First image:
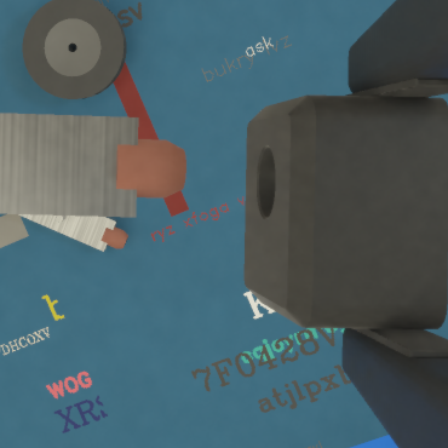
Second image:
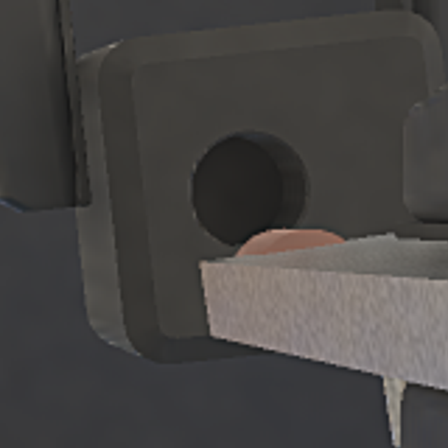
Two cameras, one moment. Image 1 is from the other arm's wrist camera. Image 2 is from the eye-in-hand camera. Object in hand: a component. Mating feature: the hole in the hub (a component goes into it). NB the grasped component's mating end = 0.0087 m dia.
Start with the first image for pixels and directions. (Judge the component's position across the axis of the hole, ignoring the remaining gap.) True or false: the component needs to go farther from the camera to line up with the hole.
False
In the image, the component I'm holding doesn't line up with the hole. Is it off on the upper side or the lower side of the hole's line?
upper
